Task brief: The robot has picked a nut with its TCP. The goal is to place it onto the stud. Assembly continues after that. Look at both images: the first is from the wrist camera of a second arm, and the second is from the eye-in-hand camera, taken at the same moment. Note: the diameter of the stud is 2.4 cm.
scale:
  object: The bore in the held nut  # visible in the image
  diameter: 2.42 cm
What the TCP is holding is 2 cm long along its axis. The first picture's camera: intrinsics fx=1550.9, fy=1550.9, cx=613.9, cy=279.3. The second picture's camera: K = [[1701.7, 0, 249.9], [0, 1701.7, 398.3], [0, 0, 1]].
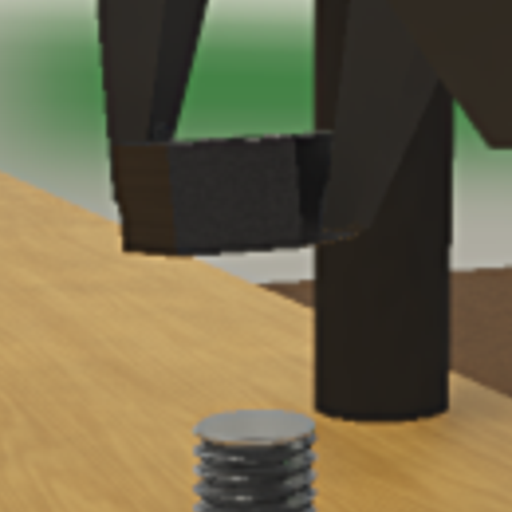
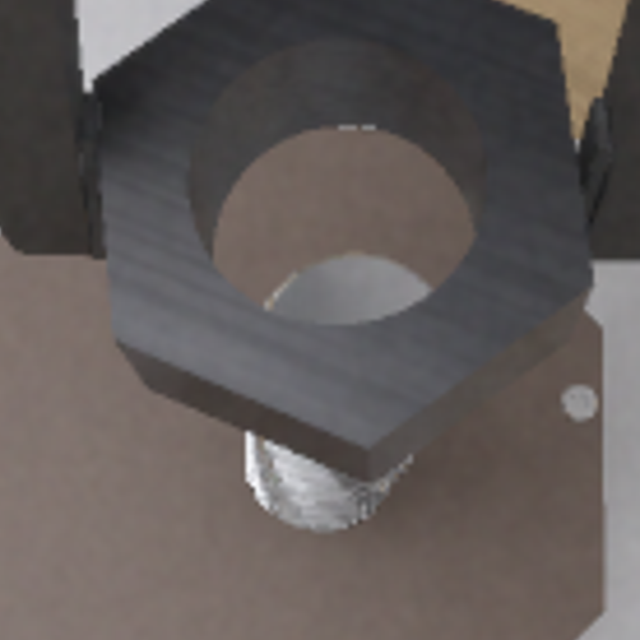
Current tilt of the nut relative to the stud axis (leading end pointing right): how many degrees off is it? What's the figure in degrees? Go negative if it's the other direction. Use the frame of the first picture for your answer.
4
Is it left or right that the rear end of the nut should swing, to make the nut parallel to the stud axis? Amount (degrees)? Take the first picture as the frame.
right, 4 degrees
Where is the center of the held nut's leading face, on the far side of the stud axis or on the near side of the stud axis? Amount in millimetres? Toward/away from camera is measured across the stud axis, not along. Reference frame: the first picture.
far side, 4 mm
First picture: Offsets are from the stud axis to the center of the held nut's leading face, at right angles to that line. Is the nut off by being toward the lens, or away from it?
Away from the lens, 4 mm.
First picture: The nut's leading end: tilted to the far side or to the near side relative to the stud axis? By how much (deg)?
near side, 3 degrees
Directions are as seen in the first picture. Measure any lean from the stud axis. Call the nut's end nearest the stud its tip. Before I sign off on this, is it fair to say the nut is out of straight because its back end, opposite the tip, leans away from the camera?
Yes
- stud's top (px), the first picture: (255, 423)
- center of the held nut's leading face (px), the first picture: (242, 244)
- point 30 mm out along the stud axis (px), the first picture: (253, 270)
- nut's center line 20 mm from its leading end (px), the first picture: (233, 140)
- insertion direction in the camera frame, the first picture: [-0.03, 0.99, 0.16]
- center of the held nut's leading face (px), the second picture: (343, 250)
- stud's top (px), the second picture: (357, 350)
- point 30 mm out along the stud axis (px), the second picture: (381, 281)
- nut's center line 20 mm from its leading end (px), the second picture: (337, 180)
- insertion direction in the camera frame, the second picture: [-0.01, 0.19, 0.98]
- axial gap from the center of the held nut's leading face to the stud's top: 35 mm
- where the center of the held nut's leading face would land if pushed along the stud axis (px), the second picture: (323, 335)
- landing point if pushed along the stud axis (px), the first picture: (244, 418)
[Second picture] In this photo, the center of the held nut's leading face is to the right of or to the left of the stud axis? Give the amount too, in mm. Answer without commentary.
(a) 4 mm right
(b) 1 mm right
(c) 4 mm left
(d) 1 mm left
c
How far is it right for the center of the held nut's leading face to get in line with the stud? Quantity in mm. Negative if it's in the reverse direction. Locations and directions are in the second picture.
4
